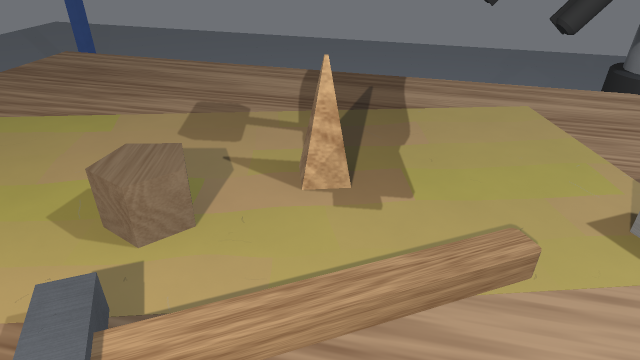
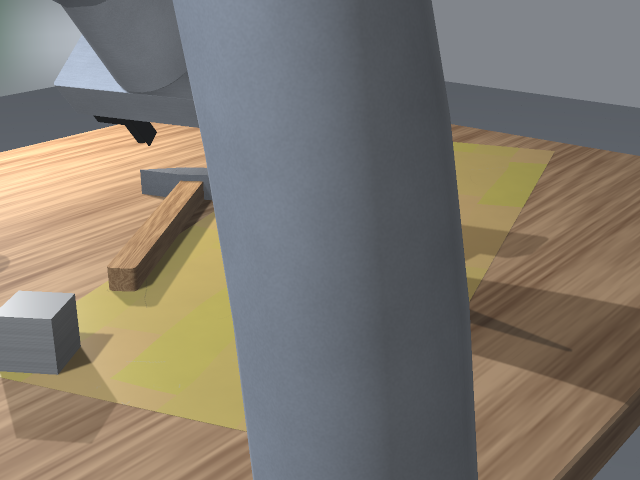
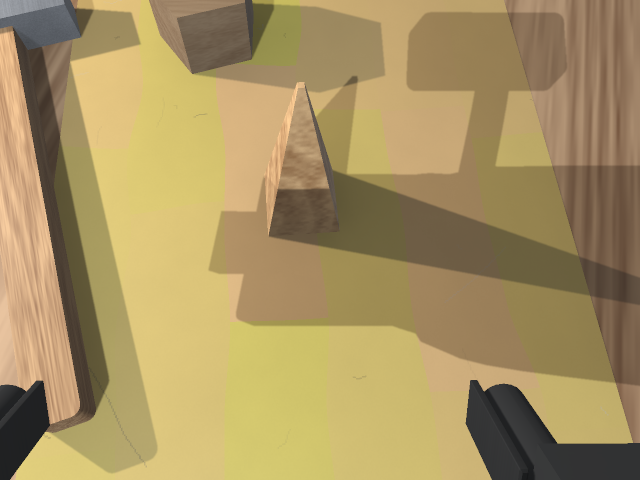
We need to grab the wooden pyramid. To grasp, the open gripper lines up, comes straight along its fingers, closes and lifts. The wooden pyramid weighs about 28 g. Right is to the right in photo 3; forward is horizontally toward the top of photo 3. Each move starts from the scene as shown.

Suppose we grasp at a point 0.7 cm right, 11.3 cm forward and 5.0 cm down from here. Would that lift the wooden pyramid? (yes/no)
yes

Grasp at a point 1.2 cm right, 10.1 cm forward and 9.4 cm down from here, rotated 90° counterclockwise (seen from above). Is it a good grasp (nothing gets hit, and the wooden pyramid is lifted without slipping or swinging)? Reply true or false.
true

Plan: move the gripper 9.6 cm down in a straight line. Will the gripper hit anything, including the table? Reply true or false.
false

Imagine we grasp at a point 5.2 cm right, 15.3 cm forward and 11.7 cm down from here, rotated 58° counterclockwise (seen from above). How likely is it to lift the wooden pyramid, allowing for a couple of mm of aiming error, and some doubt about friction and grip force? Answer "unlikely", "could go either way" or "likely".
unlikely

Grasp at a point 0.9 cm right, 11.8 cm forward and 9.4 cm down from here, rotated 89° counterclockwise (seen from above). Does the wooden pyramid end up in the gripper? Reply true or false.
true

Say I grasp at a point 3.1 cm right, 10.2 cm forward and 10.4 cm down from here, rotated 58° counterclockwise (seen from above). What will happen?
The fingers miss it, and close on air.

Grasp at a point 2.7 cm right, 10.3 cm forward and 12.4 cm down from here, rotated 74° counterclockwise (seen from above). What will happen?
A finger hits the table on the way in.

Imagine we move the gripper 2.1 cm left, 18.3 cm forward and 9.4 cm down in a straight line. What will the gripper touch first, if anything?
The wooden pyramid

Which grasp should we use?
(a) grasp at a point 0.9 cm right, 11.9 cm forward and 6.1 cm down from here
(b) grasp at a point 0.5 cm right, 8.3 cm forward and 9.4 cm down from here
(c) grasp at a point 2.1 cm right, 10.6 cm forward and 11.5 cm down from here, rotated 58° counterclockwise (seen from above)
(a)

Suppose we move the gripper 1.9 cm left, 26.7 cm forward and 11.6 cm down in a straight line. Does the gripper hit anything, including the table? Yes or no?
Yes

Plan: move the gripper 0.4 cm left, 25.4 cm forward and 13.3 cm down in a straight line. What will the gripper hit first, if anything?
The wooden pyramid

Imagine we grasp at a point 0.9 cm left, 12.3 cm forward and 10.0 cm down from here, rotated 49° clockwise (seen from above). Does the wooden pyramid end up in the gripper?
No.

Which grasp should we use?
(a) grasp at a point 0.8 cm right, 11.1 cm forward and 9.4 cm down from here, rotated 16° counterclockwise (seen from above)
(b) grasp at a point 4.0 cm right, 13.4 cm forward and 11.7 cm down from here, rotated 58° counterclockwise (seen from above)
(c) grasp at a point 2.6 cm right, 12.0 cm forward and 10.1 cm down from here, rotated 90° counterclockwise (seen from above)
(a)
